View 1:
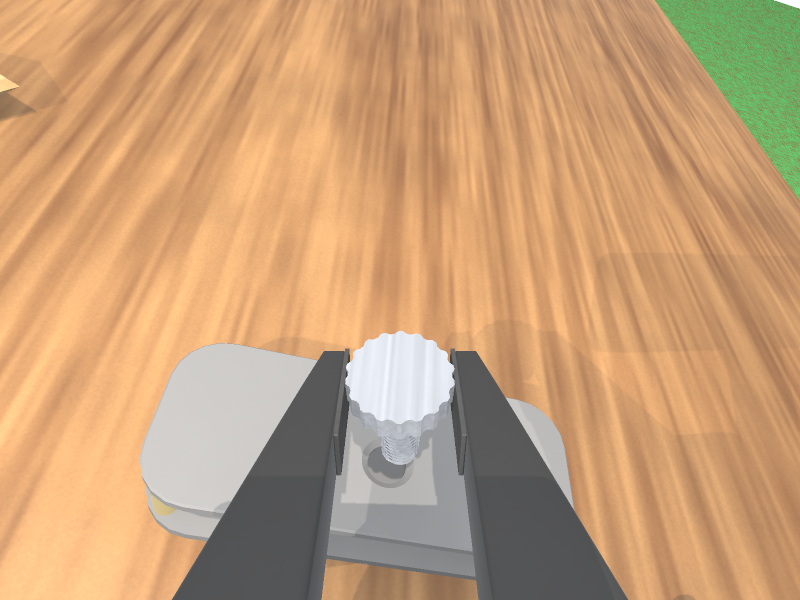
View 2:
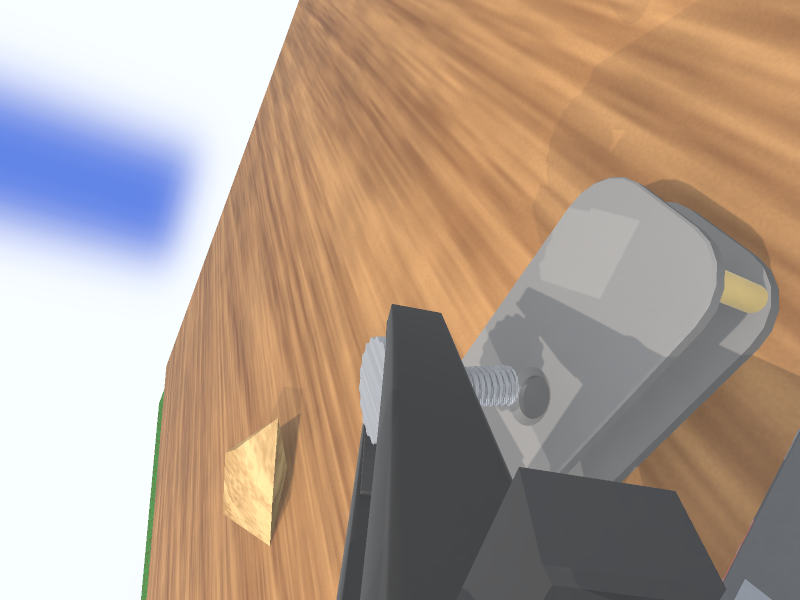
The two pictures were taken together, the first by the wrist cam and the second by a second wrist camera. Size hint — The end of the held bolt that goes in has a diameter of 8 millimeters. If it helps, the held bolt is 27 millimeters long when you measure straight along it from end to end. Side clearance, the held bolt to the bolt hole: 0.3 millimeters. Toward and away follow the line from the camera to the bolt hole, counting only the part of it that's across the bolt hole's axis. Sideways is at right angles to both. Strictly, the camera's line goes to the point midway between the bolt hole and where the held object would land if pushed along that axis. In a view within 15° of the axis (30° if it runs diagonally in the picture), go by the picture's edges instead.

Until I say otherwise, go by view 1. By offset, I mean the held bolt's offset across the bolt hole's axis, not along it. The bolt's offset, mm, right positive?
0.8 mm
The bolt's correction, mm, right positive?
-0.8 mm
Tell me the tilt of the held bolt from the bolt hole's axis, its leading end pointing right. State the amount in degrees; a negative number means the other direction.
13
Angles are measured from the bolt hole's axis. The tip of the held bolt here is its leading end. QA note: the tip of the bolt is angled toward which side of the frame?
Right
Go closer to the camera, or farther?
Closer.
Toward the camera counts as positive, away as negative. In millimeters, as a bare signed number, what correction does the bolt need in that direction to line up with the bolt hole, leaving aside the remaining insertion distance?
1.0
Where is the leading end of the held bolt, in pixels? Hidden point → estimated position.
(400, 448)
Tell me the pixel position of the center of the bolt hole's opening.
(388, 461)
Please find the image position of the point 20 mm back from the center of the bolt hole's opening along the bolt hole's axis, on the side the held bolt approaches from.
(412, 416)
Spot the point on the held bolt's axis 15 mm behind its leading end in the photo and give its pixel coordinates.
(400, 411)
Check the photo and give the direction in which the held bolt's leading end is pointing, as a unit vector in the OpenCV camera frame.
[0.00, 0.67, 0.75]
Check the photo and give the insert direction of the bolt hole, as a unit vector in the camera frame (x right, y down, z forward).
[-0.25, 0.64, 0.72]
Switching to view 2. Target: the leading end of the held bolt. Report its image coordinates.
(508, 385)
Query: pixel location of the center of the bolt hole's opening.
(529, 396)
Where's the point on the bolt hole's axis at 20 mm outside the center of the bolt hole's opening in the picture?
(447, 379)
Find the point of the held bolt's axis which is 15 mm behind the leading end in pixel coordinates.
(438, 388)
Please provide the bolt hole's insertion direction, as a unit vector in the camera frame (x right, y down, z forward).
[0.85, 0.23, 0.47]
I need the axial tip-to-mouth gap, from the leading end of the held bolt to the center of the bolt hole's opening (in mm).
5.8
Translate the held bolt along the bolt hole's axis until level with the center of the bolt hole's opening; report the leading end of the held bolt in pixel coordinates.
(530, 389)
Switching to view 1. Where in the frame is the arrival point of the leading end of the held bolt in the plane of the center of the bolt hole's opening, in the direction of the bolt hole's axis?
(393, 460)
